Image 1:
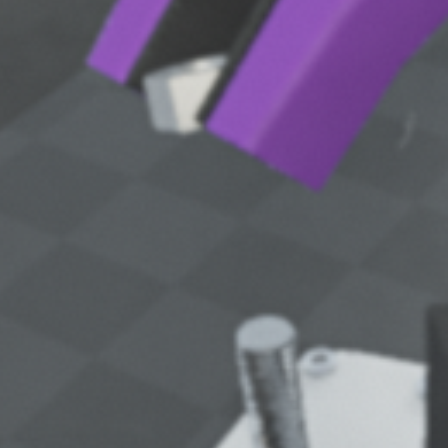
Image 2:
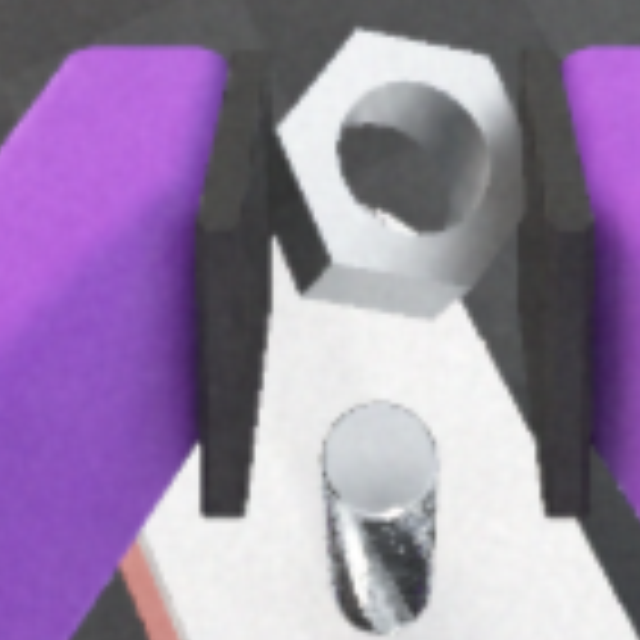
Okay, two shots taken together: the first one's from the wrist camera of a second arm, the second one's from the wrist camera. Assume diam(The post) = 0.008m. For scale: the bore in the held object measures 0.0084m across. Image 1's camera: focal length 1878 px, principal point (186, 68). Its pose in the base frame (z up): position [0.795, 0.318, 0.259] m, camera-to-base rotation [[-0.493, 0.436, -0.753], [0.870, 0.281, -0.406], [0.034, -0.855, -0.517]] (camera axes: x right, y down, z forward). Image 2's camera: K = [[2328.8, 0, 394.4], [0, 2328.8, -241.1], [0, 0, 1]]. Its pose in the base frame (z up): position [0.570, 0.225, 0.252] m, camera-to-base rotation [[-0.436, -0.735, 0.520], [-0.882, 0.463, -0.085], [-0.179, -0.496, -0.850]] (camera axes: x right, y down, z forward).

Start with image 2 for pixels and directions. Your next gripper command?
Tilt the held object's back end 17 degrees left and 7 degrees farther from the camera, pivoting on its leading end. Move the held object 3 mm closer to the camera. Then slide it straight on.
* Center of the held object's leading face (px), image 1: (212, 118)
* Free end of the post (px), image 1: (264, 332)
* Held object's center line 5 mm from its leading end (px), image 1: (204, 79)
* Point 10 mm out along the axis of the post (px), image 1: (255, 269)
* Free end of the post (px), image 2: (379, 457)
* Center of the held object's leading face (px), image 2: (375, 196)
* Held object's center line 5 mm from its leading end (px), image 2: (403, 167)
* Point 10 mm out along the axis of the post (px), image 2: (378, 404)
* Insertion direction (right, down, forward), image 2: [0.00, 0.58, 0.82]
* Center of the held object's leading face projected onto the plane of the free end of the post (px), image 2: (379, 412)
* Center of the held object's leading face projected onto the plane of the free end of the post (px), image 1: (246, 341)
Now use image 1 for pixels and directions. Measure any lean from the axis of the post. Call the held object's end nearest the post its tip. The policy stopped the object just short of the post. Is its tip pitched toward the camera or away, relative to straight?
Its tip is pitched toward the camera.
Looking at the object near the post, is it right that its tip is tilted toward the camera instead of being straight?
Yes
